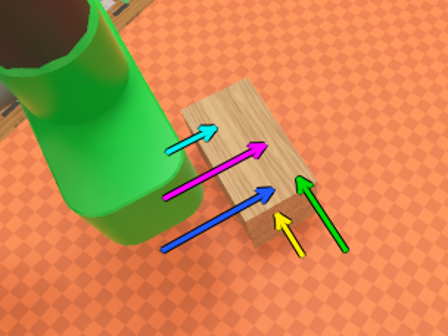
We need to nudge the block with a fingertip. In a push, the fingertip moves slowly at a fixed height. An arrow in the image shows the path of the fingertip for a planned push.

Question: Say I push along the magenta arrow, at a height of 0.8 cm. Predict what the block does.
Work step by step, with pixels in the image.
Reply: The push goes from (165, 198) to (263, 145).
In the image, it goes mostly right.
The center of mass is at (251, 164). Projected to the push's height, it's at (255, 177).
The push's line passes above the center of mass.
Pushing right, above the center of mass, turns it clockwise.
Answer: It slides, and turns clockwise by about 25° (seen from above).
